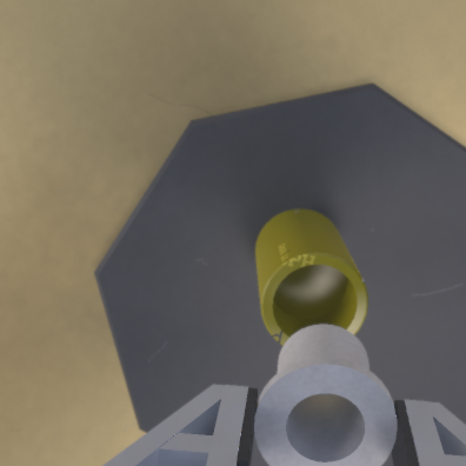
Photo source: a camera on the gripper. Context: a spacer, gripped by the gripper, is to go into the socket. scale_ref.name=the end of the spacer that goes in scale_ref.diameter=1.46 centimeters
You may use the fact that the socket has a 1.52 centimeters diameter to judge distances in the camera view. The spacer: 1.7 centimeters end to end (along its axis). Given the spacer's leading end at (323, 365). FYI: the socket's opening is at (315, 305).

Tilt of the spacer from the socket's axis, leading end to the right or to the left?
Right
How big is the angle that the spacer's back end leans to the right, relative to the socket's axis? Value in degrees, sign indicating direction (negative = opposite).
-7
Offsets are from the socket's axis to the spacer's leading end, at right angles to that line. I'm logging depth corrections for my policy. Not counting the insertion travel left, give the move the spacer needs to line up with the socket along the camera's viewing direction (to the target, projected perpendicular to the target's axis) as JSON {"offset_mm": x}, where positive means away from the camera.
{"offset_mm": -4.9}
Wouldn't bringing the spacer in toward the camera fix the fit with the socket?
Yes
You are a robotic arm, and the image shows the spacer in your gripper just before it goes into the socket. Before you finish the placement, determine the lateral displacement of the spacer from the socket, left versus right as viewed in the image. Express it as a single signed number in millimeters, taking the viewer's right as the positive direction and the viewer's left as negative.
-1.5 mm
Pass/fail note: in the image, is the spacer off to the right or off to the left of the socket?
Off to the left
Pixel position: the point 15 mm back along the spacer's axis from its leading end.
(325, 419)
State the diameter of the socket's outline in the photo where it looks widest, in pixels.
85 px
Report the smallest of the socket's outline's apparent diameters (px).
78 px
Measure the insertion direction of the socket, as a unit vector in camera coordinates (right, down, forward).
[-0.09, -0.24, 0.97]
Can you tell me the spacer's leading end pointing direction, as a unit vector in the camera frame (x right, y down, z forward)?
[0.01, -0.27, 0.96]
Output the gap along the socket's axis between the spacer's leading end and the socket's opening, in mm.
12.6 mm
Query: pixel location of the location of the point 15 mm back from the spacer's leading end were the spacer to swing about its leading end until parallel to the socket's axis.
(336, 416)
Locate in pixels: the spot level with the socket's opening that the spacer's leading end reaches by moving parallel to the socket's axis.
(314, 331)
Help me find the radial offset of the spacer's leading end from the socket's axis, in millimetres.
5.1 mm
